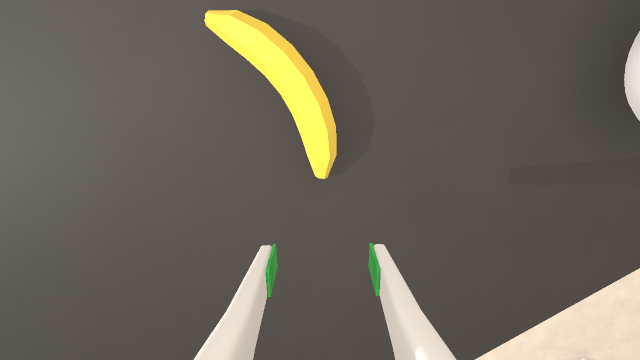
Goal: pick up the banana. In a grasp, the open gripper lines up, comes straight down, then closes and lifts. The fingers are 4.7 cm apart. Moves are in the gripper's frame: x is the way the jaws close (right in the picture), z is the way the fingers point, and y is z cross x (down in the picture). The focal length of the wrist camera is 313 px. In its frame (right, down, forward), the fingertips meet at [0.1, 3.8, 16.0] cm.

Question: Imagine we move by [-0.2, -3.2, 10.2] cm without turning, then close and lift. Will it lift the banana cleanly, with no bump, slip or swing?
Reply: Yes.

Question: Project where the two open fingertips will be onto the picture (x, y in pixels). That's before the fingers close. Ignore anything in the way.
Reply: [289, 150] and [348, 149]

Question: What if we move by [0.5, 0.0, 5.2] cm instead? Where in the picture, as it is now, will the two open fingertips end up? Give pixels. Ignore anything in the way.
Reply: [294, 213] and [364, 212]

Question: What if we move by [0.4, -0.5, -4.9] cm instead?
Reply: [268, 317] and [401, 316]

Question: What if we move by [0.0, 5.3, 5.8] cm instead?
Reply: [291, 276] and [354, 276]

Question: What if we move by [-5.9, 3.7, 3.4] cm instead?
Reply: [196, 278] and [268, 277]
